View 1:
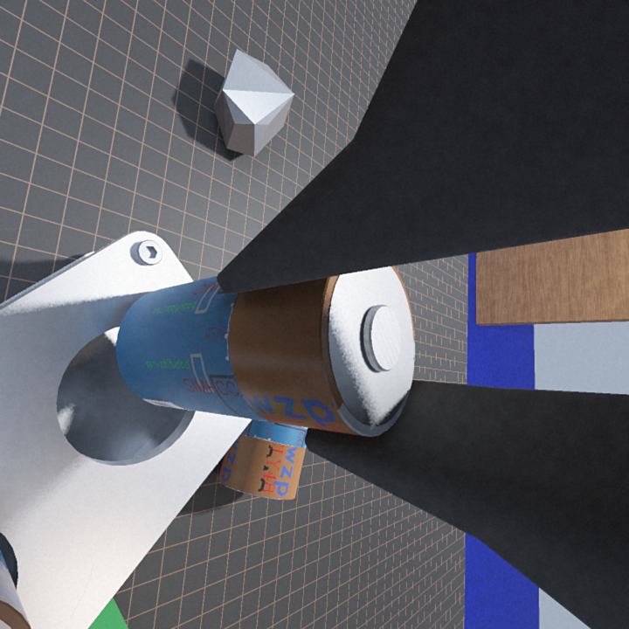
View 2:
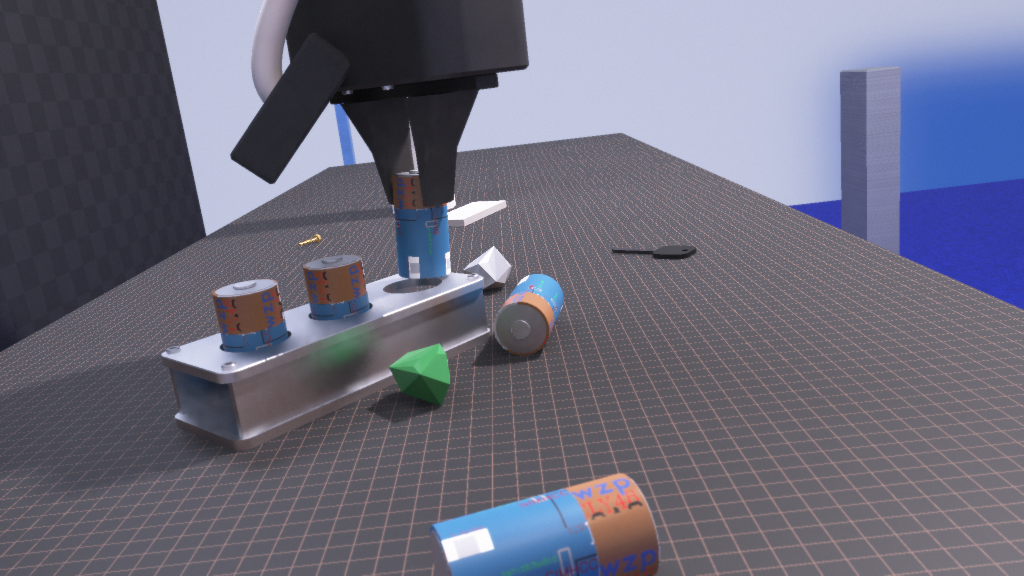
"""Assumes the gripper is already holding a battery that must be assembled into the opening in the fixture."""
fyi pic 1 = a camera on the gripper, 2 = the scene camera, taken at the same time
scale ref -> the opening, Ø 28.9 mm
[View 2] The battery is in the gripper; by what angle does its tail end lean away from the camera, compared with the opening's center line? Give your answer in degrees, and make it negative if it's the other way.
2
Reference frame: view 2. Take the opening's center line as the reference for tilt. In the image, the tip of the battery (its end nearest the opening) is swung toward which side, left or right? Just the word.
left
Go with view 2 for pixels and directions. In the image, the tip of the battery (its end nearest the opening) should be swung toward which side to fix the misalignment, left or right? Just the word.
right
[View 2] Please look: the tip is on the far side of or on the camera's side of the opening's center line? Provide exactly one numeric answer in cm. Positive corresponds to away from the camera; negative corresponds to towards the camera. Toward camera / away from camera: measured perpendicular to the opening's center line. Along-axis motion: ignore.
0.98
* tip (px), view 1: [176, 346]
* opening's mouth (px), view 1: [138, 393]
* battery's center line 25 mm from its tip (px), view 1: [253, 342]
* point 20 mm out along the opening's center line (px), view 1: [185, 404]
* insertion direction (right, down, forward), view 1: [-0.73, 0.05, 0.68]
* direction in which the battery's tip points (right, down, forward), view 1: [-0.79, 0.07, 0.61]
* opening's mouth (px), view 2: [412, 285]
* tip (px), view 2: [424, 273]
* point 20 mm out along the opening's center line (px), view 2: [406, 245]
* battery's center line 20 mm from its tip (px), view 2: [422, 234]
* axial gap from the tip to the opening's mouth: 0.26 cm
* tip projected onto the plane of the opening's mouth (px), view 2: [425, 278]
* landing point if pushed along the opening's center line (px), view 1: [170, 345]
